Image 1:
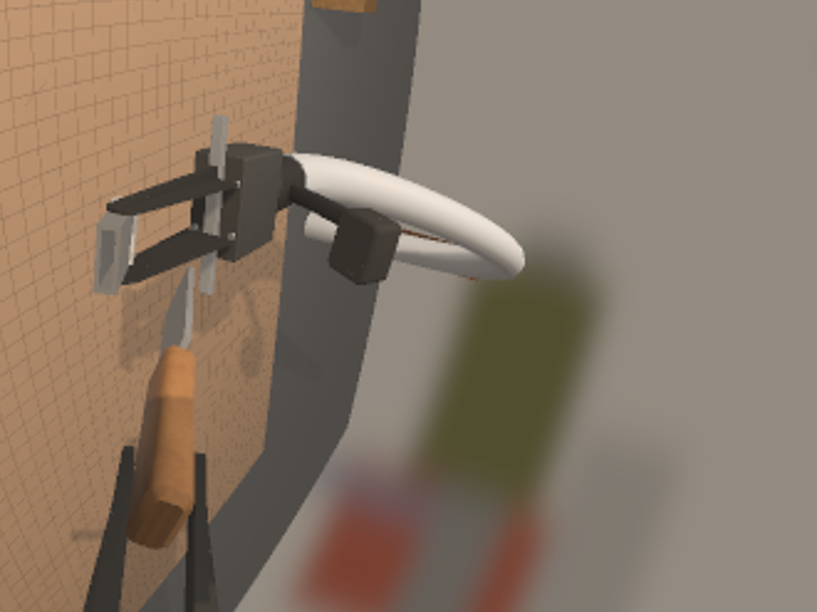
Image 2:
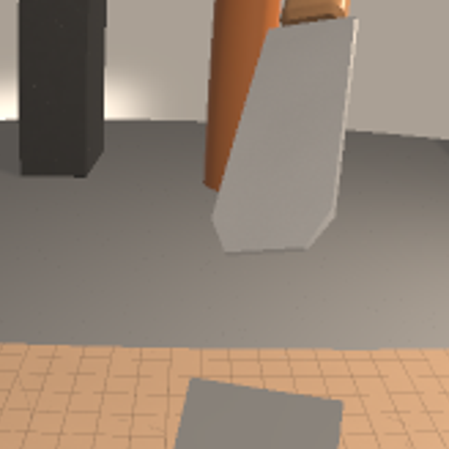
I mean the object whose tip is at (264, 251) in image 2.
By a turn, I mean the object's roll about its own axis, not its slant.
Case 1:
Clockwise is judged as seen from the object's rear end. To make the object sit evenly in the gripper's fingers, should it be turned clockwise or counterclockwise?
Counterclockwise
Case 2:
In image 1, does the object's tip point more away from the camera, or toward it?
Away
